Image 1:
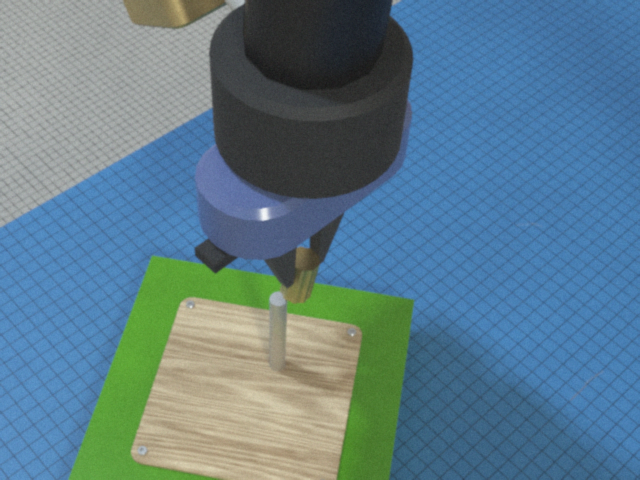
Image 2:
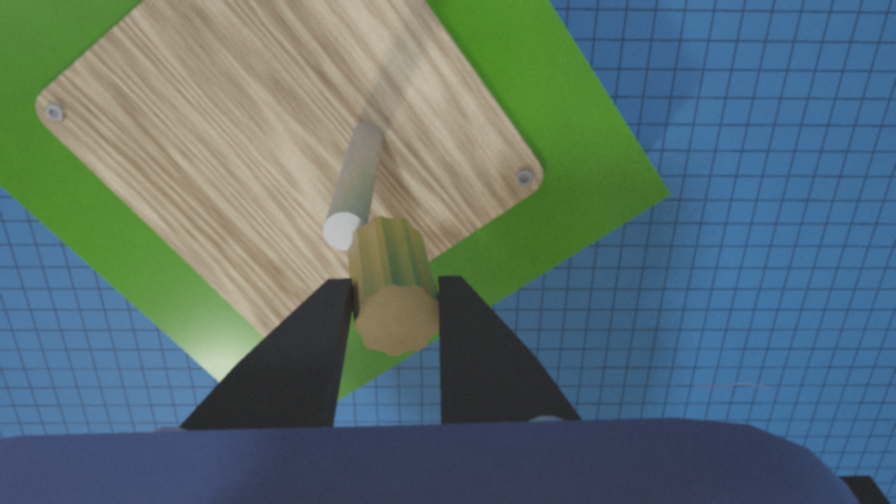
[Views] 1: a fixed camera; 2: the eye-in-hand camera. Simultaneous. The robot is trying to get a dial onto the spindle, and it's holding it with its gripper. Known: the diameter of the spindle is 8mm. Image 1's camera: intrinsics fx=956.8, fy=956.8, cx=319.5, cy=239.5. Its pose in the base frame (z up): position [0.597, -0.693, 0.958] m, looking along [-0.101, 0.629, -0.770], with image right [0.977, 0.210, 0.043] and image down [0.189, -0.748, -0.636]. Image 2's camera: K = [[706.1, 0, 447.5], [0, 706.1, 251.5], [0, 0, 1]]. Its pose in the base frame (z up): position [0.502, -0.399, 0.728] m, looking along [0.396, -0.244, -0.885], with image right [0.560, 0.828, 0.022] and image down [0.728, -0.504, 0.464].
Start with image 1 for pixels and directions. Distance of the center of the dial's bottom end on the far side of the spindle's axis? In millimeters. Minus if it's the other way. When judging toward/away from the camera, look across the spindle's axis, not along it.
3
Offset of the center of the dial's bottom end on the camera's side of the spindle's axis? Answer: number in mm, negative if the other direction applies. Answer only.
-3
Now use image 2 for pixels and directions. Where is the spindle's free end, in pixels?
[344, 231]
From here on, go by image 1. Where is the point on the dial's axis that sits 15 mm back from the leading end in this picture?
[301, 270]
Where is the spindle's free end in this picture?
[278, 298]
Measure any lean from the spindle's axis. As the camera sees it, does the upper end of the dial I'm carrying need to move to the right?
No
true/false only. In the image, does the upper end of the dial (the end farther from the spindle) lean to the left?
false
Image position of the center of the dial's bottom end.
[295, 291]
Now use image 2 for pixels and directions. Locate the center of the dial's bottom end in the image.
[385, 247]
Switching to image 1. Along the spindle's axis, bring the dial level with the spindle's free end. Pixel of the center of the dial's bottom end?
[295, 293]
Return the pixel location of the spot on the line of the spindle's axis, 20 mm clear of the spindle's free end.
[278, 271]
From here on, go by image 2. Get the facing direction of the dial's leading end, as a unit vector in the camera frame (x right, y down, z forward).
[-0.17, -0.51, 0.84]
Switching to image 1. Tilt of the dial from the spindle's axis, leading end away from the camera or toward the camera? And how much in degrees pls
Toward, 3.1°
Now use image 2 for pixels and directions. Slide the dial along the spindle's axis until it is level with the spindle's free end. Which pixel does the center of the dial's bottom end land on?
[386, 244]
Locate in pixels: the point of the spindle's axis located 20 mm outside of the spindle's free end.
[331, 285]
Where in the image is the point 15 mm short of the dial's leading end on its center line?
[393, 292]
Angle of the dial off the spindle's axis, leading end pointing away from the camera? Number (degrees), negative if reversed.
-1.9
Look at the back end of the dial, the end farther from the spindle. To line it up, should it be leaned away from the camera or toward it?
Toward it
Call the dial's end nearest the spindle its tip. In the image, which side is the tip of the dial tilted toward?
Left
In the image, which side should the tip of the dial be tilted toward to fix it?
Right
